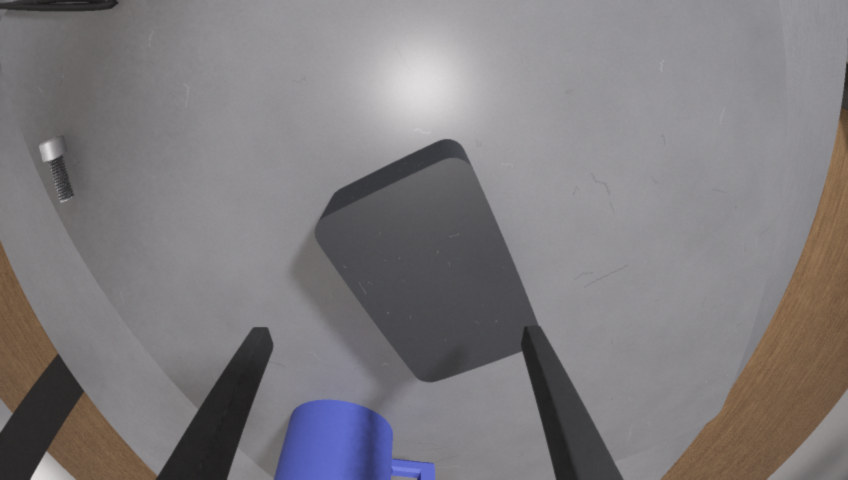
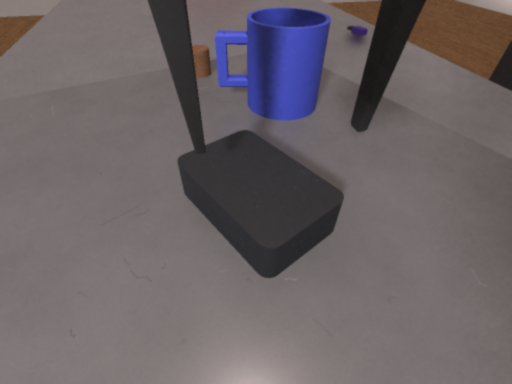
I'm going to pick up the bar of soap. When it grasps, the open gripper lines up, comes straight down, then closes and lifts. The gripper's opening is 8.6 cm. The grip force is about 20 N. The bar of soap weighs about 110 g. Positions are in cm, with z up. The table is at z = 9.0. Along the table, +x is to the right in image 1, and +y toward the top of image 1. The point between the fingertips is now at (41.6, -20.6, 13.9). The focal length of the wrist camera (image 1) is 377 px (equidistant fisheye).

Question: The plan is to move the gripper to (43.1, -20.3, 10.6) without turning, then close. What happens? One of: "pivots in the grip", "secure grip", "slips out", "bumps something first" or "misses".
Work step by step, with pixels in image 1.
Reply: Open fingertips: (330, 277) and (541, 273)
Their height above the table: 1.6 cm
Way in: clear.
The fingers overlap it by 1.1 cm from their tips.
Width at the pads: 6.9 cm
Once gripped, the pads press on it about 25° from head-on.
Weight: about 110 g
Center of mass: (438, 273), 0.1 cm horizontally from the middle of where it's gripped
The pads can hold that.
Answer: secure grip

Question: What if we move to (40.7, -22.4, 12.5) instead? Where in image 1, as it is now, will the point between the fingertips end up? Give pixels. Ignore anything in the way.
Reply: (375, 347)

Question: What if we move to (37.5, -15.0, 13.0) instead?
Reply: (251, 170)

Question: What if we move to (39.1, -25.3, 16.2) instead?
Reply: (334, 463)

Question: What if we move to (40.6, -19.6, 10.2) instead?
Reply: (372, 257)

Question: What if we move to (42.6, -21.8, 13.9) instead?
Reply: (425, 365)

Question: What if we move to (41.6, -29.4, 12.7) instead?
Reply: (404, 444)

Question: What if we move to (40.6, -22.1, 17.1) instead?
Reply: (358, 445)
